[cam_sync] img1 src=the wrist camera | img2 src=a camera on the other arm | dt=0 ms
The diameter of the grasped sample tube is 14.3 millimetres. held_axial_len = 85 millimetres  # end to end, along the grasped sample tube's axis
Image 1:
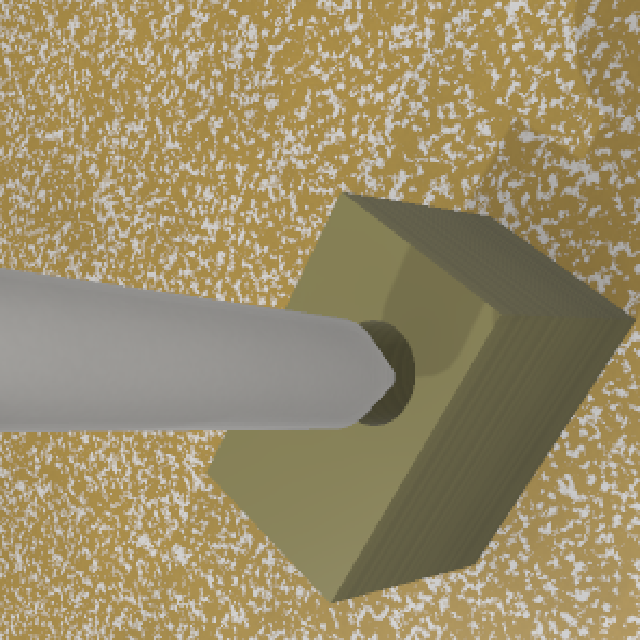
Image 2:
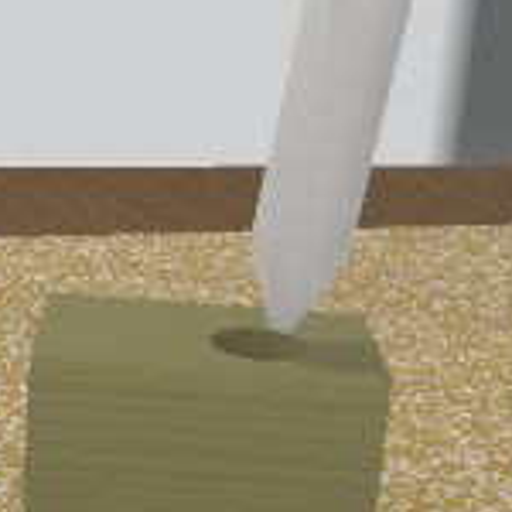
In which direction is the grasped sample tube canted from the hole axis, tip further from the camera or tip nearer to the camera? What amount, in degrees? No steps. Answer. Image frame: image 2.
3° further

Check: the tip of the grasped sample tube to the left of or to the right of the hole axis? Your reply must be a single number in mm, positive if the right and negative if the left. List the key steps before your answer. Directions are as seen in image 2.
Tip at (280, 327), hole at (259, 343)
Gap along the axis ≈ 4.1 mm
Pushed straight in, it lands at (277, 354)
Its miss has a component of 19.6 px to the right
Scale that way ≈ 6.71 px/mm
Offset = 19.6 / 6.71 = 2.9 mm
Answer: 2.9

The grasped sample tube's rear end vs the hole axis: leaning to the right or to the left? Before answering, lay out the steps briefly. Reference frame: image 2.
Tip at (280, 327)
30 mm back along its center line: (326, 131)
If it were straight, that would be at (301, 125)
The difference has a component of 26.0 px to the right
At about 7.17 px/mm, that's 26.0 / 7.17 = 3.6 mm
Its rear end leans asin(3.6 / 30) = 7° that way, so its tip points to the left
Answer: Right

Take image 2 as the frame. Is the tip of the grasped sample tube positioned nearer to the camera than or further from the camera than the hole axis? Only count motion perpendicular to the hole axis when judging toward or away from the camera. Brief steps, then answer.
Image 2: tip at (280, 327), hole at (259, 343)
Image 1: tip at (383, 377), hole at (372, 373)
Let g be the gap along the axis, d the offset away from image 2's camera, and s the offset to the right in image 2
s ≈ 2.9 mm
In image 2 it looks 2.6 mm out along the axis: 0.95 g + 0.31 d = 2.6
In image 1 it looks 0.6 mm across the axis (down is positive): -0.66 d - 0.75 s = 0.6
Solving: g = 4.1 mm, d = -4.2 mm
Answer: Nearer

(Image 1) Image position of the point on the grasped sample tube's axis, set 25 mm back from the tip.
(277, 369)

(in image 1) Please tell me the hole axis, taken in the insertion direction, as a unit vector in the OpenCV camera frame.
[0.67, -0.09, 0.74]

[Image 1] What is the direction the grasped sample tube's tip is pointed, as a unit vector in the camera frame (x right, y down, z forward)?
[0.57, -0.04, 0.82]

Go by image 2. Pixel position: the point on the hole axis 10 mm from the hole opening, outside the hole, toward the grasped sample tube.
(265, 280)

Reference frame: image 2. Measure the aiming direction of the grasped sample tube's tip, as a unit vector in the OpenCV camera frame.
[-0.19, 0.92, 0.35]

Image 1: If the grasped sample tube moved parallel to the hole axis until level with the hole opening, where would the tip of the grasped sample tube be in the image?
(401, 376)

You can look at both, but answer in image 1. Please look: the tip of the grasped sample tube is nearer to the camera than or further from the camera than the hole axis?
Nearer

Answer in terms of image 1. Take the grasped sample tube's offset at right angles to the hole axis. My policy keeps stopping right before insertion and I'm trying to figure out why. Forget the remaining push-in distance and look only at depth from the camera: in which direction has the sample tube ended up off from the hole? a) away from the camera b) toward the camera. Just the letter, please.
b

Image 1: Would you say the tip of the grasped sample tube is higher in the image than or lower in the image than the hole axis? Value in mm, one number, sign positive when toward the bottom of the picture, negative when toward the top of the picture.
0.6

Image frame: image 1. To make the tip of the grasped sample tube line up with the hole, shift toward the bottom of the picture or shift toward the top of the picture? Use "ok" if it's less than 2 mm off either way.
ok
